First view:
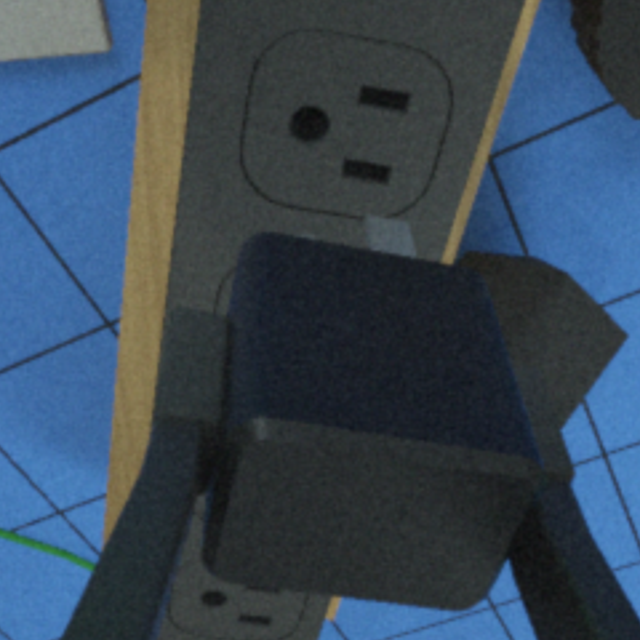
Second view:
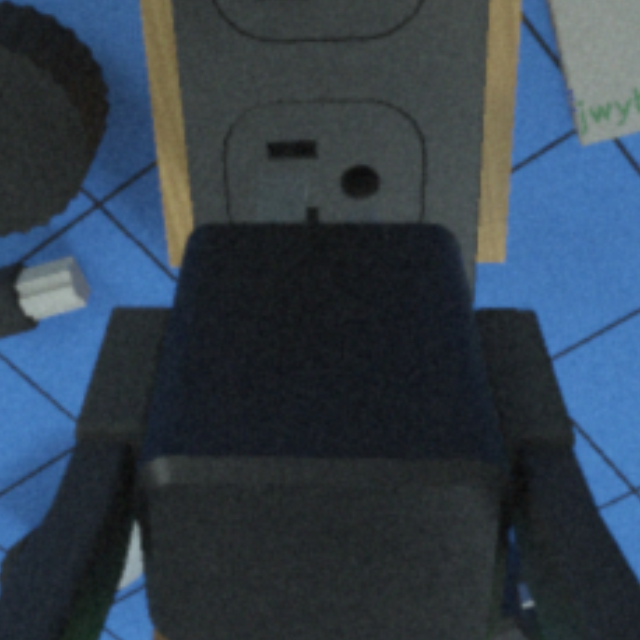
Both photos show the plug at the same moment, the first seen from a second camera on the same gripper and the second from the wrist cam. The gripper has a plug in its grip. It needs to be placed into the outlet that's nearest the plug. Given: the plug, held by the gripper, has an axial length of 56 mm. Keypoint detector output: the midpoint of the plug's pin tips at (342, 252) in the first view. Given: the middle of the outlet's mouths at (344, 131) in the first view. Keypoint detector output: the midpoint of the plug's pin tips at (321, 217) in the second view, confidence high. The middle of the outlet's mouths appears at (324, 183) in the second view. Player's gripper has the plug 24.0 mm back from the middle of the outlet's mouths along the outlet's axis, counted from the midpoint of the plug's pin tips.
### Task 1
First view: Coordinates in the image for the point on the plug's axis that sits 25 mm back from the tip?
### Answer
(351, 351)
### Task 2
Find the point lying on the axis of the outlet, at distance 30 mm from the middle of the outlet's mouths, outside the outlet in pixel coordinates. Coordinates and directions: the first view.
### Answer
(355, 219)
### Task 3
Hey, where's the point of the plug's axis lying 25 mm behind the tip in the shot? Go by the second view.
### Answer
(321, 335)
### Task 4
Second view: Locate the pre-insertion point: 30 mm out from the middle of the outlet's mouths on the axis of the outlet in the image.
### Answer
(325, 295)
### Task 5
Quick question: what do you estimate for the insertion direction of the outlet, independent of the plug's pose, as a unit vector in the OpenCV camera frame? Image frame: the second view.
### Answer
[0.04, -0.43, 0.90]
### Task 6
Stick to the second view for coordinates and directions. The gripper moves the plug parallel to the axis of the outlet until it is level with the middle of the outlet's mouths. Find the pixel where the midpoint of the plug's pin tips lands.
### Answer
(321, 136)
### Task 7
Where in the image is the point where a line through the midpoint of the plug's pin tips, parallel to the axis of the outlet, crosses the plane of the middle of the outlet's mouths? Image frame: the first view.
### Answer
(335, 180)
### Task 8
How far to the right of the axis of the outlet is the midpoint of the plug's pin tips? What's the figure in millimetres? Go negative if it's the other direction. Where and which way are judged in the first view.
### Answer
-2.4
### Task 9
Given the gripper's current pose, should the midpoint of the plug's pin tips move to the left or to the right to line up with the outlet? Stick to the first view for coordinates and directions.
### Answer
right
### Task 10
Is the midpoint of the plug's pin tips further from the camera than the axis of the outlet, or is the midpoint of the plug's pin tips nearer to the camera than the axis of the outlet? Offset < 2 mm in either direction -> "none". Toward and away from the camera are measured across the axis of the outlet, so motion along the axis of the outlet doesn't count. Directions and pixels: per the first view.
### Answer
further
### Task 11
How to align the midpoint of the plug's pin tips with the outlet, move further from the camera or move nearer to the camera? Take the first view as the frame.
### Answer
nearer
